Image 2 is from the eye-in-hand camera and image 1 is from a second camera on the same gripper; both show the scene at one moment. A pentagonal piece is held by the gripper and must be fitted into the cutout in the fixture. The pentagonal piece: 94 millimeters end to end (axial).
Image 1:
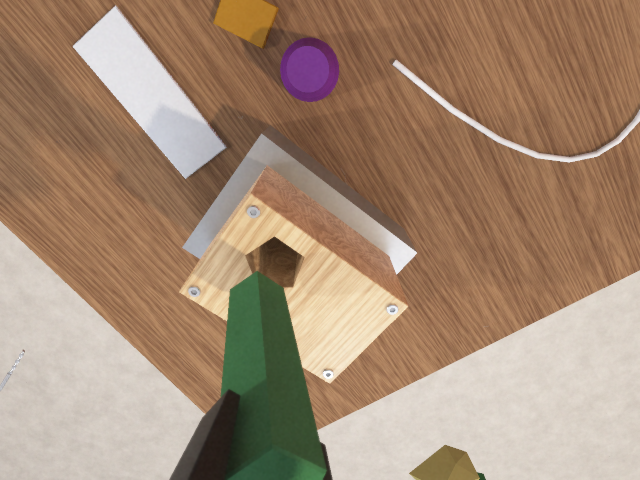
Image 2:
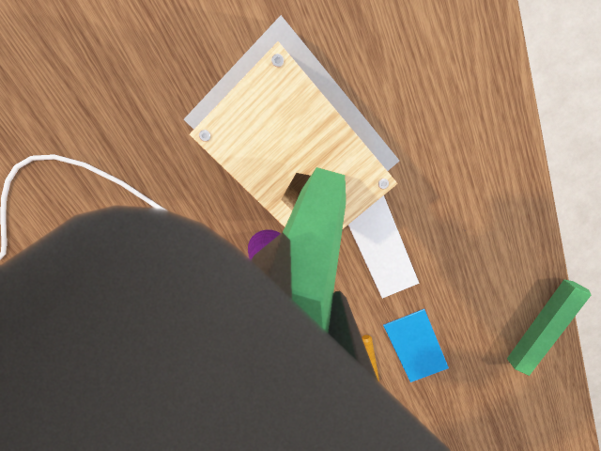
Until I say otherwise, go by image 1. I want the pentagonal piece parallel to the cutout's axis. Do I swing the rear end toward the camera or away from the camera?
Away

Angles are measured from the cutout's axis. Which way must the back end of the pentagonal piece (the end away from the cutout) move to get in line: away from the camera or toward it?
Away from the camera
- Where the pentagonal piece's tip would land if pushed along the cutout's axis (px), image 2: x=323, y=182
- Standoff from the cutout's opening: 0.0120 m
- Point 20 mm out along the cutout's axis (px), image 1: x=269, y=287

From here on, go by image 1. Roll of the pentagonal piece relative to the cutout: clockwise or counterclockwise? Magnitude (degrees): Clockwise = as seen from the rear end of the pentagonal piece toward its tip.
1.6° clockwise
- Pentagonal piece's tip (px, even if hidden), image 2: x=325, y=189
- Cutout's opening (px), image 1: x=275, y=265

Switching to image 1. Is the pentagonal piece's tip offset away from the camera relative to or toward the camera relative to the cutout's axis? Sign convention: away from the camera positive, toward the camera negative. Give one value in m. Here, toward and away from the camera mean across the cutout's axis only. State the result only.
0.0103
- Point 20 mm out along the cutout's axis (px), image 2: x=309, y=209
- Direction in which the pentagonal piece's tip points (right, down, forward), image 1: [-0.18, -0.30, 0.94]
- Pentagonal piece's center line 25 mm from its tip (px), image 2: x=319, y=210

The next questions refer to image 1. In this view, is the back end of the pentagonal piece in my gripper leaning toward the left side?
No

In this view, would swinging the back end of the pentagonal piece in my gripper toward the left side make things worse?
No
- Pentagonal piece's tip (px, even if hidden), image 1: x=257, y=296
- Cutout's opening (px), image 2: x=307, y=196
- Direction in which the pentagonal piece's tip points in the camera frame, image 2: [0.16, -0.45, 0.88]
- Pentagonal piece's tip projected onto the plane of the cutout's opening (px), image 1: x=260, y=282
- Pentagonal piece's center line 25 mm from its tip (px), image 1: x=259, y=324

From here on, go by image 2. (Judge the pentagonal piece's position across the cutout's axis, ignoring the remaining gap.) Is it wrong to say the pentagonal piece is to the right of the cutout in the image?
No

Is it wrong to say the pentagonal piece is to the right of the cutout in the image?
No

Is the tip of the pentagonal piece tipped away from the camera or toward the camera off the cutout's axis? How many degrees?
1.3° toward

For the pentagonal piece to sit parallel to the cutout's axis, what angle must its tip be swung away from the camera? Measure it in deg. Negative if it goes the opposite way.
1.3

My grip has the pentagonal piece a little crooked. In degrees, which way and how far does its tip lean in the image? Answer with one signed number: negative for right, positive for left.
-11.9°

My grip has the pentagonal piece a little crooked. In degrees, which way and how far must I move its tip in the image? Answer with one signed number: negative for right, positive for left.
11.9°
